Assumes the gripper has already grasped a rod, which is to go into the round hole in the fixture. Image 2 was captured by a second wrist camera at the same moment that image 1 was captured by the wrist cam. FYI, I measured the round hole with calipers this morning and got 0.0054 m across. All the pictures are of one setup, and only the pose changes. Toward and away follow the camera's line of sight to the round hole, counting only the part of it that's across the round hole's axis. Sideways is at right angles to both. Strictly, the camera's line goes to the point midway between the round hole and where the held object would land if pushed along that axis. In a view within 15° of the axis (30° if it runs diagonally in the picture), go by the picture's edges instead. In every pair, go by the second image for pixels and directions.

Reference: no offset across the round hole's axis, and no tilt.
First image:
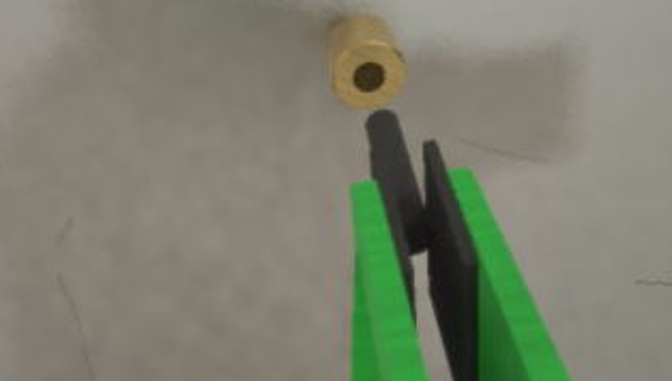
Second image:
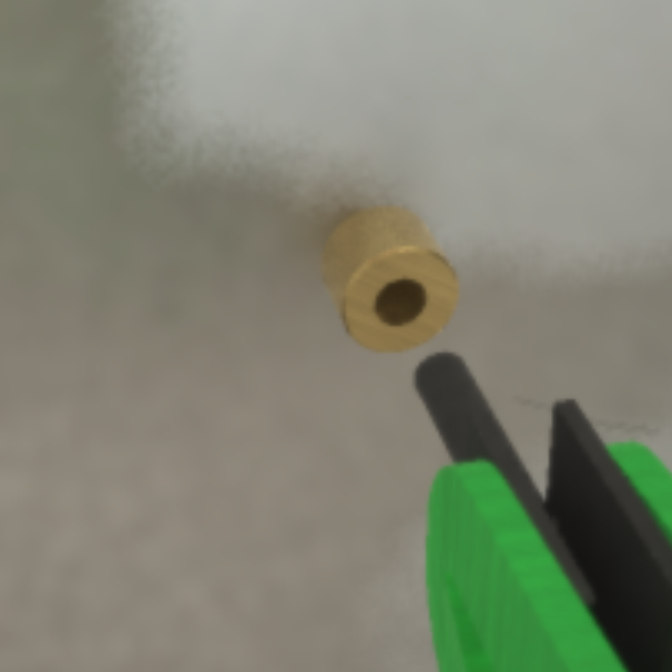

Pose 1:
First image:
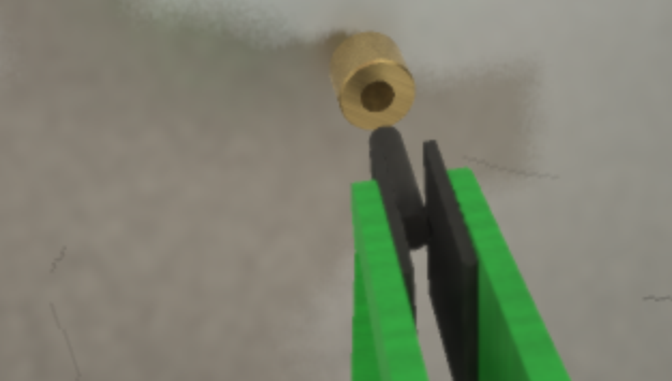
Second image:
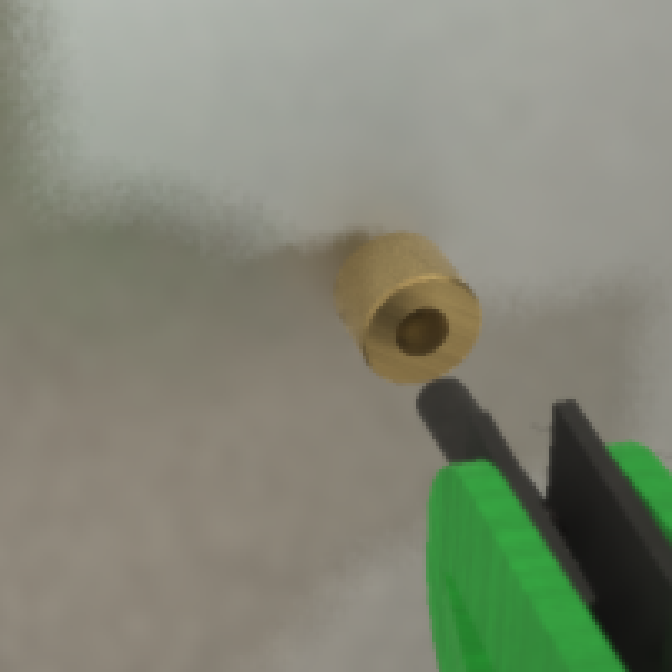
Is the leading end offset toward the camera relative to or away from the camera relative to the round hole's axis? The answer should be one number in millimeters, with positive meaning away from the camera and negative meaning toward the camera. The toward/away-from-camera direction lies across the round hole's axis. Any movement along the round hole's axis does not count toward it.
2
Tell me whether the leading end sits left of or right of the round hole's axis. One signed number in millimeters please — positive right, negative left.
-2

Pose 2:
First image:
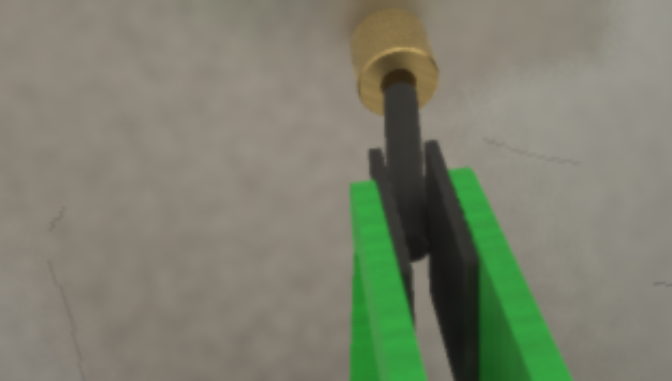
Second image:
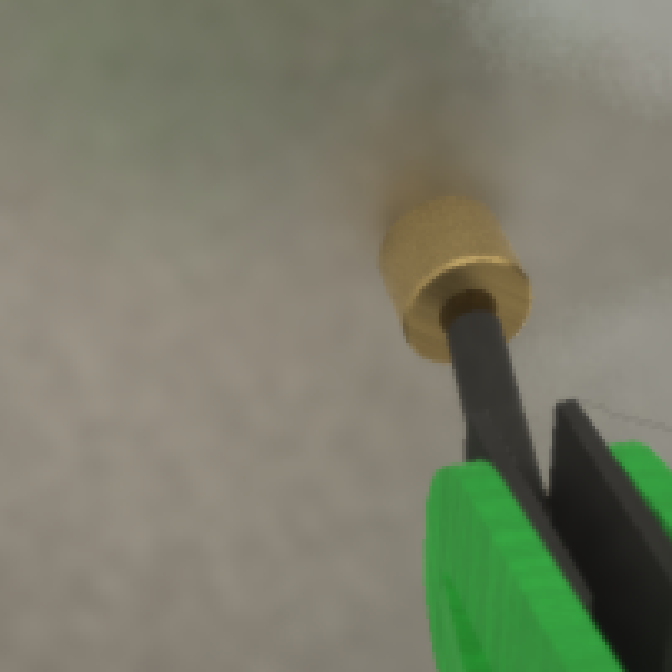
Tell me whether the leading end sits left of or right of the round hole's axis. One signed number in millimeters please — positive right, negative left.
0

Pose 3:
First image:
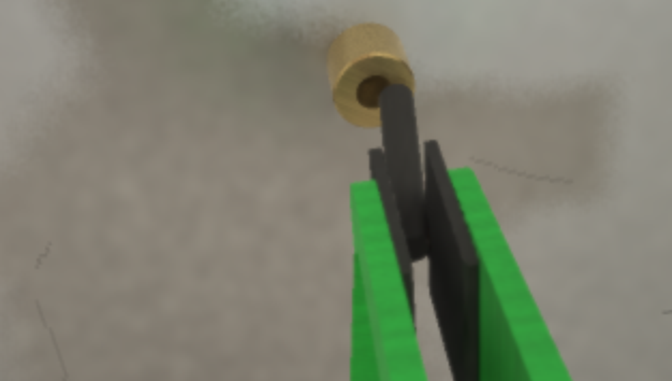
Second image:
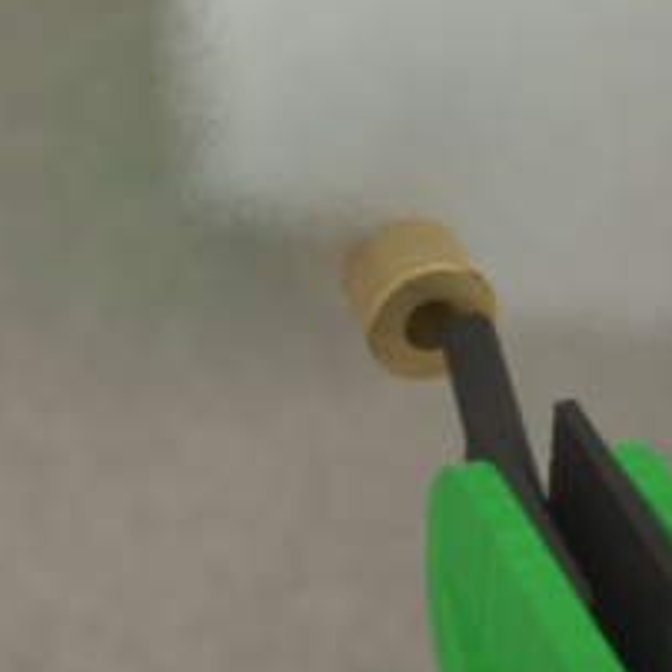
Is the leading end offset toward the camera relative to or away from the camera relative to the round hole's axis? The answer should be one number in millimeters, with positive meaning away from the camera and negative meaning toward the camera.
2
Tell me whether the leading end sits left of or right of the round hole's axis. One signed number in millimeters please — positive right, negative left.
2

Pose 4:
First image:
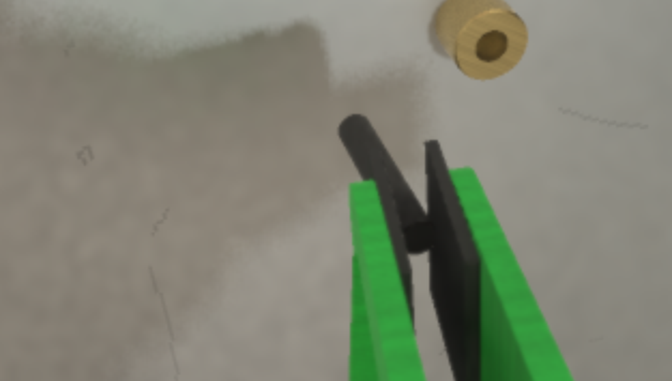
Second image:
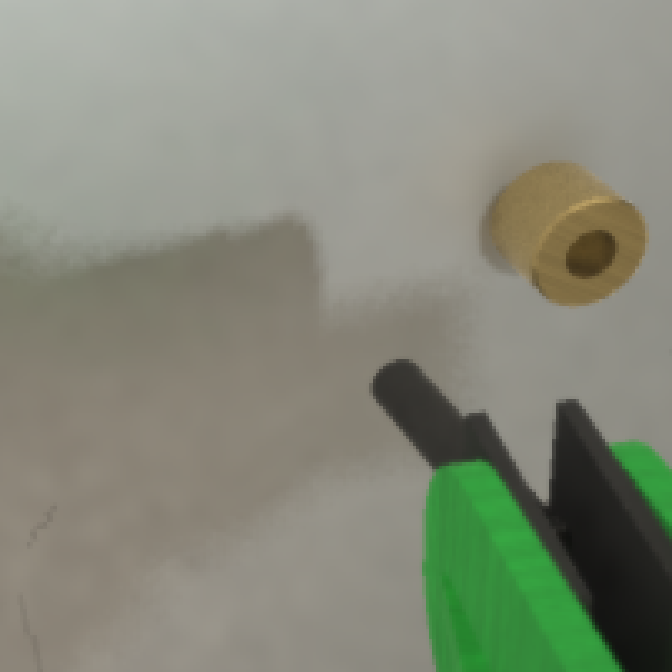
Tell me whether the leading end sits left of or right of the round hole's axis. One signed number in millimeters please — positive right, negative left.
-21

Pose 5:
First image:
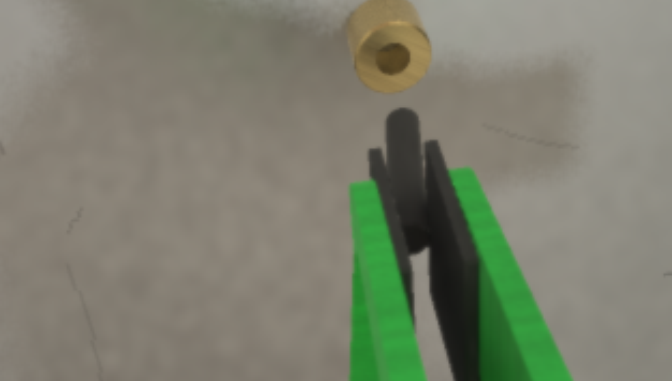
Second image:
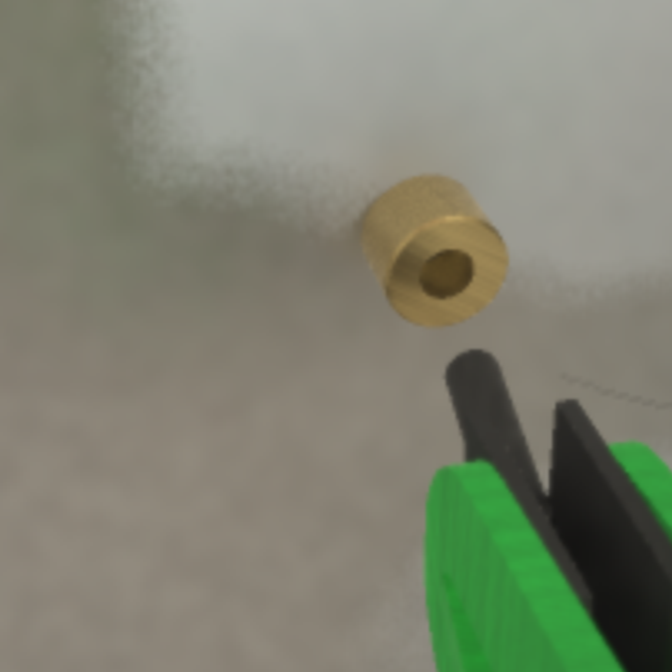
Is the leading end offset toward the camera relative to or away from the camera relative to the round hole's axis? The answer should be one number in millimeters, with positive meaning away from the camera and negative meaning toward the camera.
4
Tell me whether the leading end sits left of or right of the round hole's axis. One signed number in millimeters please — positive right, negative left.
-3
